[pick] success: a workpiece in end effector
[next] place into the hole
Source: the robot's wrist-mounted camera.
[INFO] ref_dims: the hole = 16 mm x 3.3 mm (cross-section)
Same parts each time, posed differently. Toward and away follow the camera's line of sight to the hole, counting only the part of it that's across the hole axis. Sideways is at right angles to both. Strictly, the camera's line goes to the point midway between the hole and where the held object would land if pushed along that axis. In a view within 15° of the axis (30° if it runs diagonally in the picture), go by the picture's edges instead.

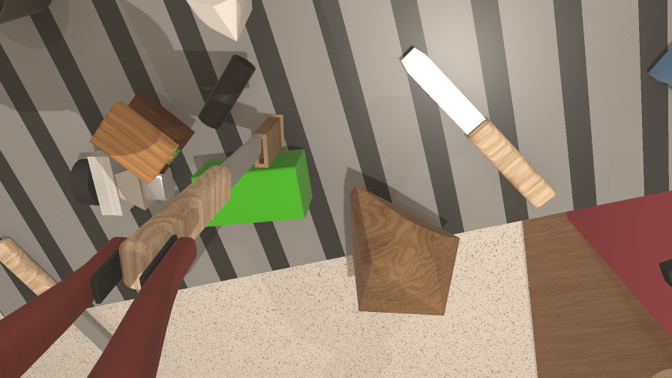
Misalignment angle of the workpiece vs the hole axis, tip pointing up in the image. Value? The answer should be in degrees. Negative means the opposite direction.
-2
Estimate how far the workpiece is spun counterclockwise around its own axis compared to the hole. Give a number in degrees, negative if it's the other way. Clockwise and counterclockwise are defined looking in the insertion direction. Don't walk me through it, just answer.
-5
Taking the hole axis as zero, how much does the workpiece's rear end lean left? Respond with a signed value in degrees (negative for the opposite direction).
+2
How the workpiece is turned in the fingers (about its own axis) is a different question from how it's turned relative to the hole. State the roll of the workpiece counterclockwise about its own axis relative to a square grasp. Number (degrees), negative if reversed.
-5
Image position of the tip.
(260, 142)

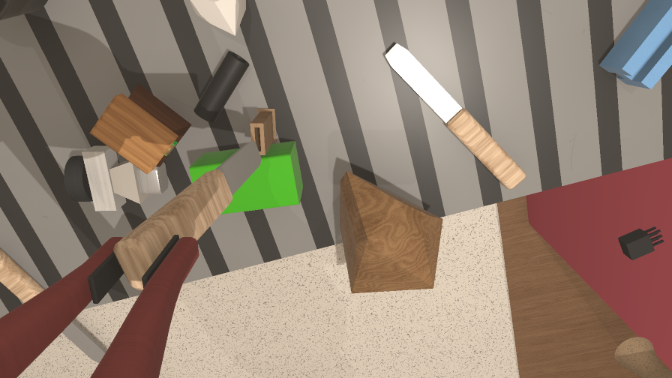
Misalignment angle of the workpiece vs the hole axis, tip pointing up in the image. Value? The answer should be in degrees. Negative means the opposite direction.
-1
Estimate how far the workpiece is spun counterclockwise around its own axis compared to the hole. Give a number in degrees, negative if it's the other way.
+17
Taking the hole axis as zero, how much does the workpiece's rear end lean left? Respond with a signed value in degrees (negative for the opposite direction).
+6
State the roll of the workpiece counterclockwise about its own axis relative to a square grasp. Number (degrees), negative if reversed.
+17
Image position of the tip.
(257, 150)

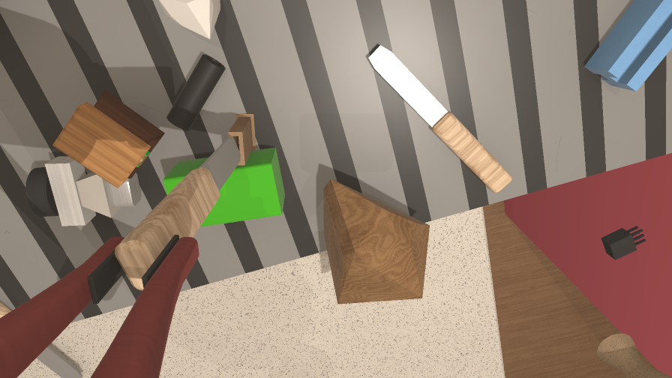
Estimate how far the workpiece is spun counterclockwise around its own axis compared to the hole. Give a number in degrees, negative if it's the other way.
+19
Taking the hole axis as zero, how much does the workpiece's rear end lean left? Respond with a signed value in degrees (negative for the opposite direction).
+3
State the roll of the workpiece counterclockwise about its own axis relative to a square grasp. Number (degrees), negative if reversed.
+19
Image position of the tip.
(236, 146)

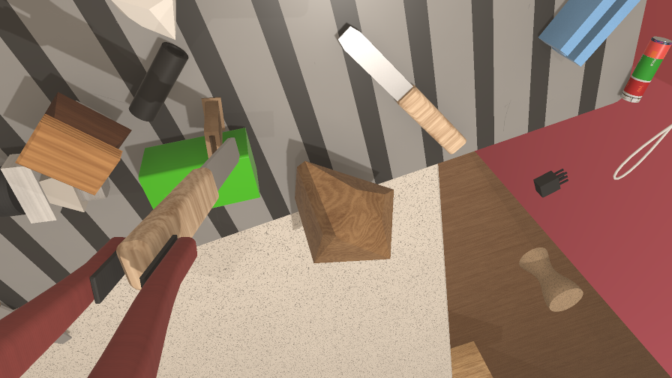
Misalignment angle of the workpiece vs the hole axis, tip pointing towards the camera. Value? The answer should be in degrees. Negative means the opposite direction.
-16
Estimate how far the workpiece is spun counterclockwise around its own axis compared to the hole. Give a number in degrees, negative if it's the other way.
+11
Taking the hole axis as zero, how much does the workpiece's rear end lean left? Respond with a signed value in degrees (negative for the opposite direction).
+14
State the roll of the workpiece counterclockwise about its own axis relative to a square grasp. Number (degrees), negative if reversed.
+11
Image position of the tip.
(236, 146)

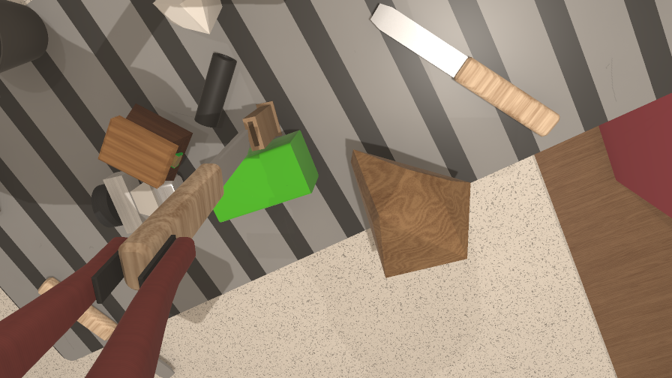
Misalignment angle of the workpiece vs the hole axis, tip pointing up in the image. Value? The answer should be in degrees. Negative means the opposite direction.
+2
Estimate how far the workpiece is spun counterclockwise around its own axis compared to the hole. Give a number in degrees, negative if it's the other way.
-13
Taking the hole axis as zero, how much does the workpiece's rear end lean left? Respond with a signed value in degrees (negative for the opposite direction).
-2
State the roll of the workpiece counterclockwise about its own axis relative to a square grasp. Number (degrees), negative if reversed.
0
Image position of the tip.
(247, 138)

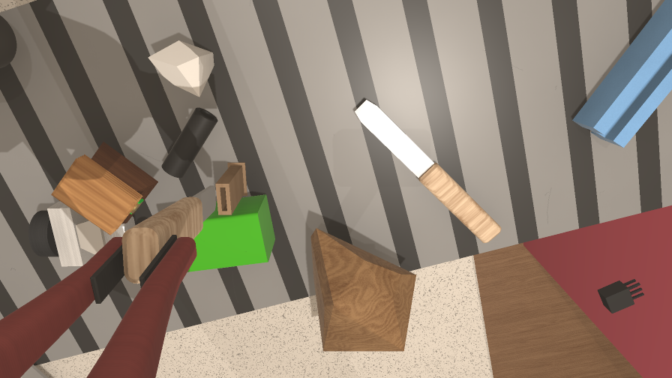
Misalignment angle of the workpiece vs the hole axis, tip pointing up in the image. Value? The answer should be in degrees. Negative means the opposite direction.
-13
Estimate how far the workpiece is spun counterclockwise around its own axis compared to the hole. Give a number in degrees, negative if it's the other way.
0
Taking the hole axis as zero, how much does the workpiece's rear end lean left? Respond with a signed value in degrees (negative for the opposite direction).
-7
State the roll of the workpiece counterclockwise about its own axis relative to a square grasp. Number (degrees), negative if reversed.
+1
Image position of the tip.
(214, 196)

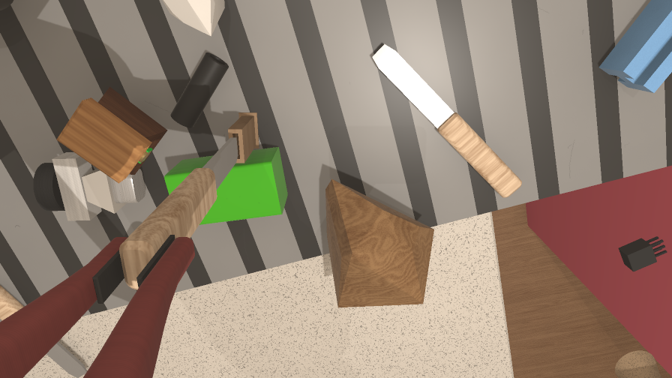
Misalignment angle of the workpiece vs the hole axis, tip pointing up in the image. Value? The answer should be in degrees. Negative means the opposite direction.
0
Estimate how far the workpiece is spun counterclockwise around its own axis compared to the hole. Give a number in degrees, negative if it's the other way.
0
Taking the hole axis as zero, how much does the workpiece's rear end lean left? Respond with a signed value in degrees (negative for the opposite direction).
0
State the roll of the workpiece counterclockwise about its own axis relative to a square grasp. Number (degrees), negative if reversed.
0
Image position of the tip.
(236, 146)

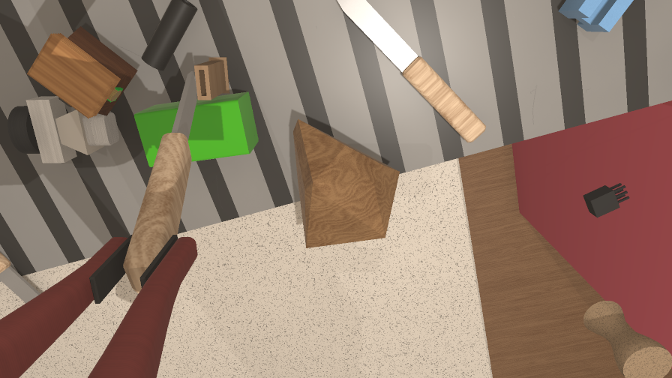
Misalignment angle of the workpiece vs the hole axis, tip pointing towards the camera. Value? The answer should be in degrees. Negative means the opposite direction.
-1
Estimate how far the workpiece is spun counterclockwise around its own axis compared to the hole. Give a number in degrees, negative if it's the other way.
-1
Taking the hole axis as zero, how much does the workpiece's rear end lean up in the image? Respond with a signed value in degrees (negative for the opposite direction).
-21
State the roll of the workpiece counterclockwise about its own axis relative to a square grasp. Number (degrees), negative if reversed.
-2
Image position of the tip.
(194, 80)
